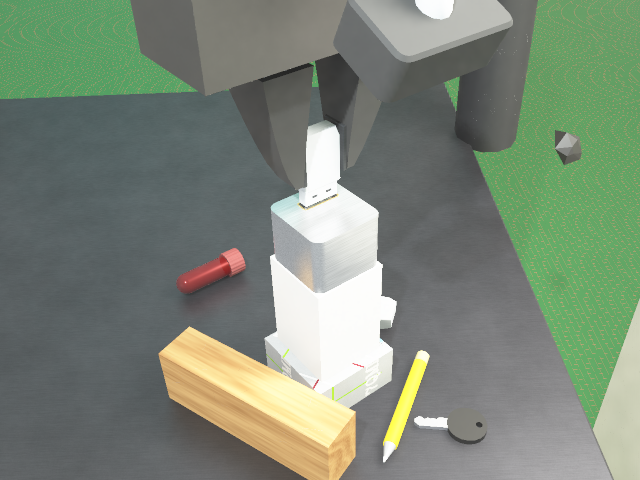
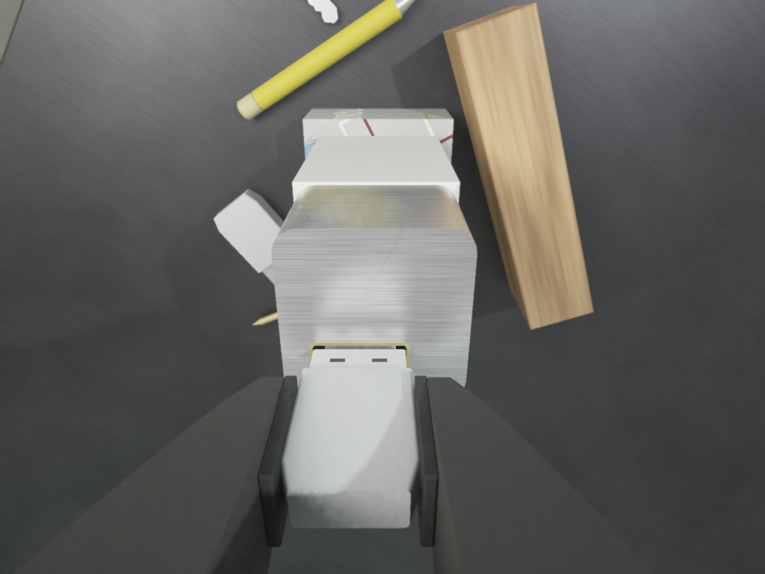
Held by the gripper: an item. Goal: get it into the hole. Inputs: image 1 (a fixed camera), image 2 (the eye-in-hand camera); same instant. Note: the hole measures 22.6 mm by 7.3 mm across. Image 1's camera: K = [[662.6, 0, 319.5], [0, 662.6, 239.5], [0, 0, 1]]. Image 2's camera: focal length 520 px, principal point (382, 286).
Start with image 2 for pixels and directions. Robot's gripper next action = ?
It's lined up and straight, so push it straight in.
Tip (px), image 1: (318, 197)
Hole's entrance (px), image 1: (318, 199)
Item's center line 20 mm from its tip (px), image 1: (317, 166)
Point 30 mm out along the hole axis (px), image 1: (316, 152)
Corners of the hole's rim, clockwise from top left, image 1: (298, 204), (330, 189), (338, 195), (305, 209)
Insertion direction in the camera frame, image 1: [0.03, 0.79, 0.61]
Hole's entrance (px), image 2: (359, 358)
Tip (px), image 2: (359, 360)
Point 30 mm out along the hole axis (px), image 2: (353, 447)
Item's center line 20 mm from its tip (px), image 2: (355, 416)
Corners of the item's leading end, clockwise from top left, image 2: (313, 348), (405, 348), (404, 372), (314, 372)
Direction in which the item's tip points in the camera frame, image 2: [0.00, -0.45, 0.89]
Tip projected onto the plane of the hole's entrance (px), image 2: (359, 357)
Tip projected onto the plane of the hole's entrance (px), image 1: (318, 199)
